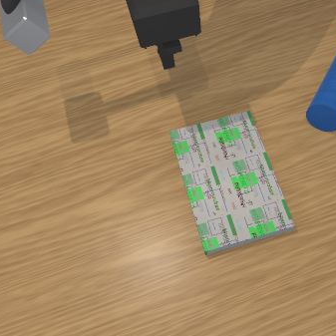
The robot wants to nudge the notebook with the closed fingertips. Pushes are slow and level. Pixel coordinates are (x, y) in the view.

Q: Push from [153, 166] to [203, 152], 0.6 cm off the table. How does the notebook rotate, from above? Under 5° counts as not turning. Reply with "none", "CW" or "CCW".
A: CW
